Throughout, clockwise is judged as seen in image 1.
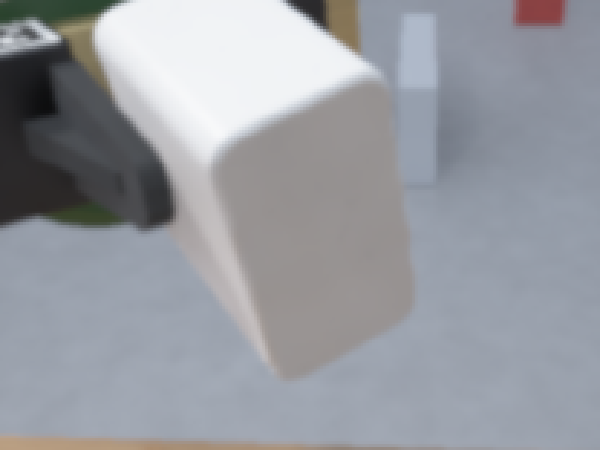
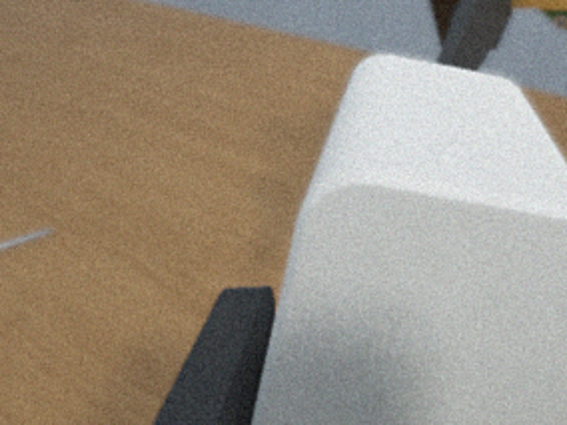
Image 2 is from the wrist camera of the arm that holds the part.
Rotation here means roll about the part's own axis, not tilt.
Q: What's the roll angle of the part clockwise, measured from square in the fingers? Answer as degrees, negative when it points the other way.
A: -12.2
